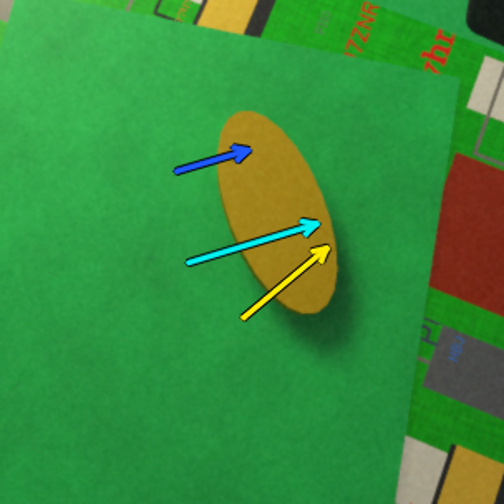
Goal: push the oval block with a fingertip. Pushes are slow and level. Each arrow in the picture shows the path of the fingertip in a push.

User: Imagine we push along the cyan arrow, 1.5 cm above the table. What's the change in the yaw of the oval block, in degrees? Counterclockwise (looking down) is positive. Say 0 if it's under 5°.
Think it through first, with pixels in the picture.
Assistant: The push goes from (188, 262) to (316, 223).
In the picture, it goes mostly right.
The center of mass is at (274, 212).
The push's line passes below the center of mass.
Pushing right, below the center of mass, turns it counterclockwise.
Answer: 42
